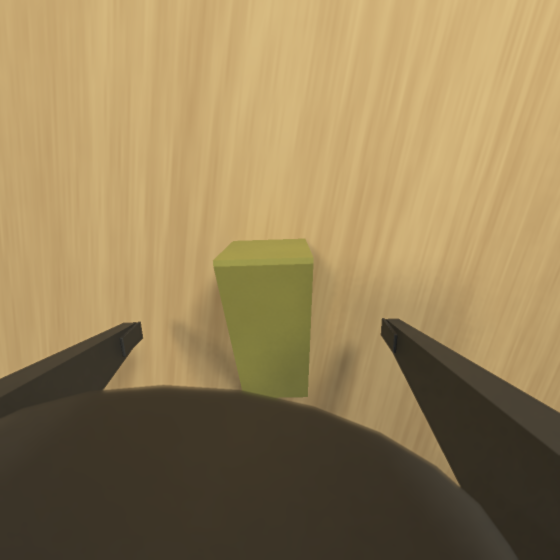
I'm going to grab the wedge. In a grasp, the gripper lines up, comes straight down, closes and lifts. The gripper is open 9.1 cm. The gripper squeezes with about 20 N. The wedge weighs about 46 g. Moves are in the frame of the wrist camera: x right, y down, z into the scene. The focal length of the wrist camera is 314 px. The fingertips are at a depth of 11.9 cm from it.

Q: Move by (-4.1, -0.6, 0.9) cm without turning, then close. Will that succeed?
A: No.
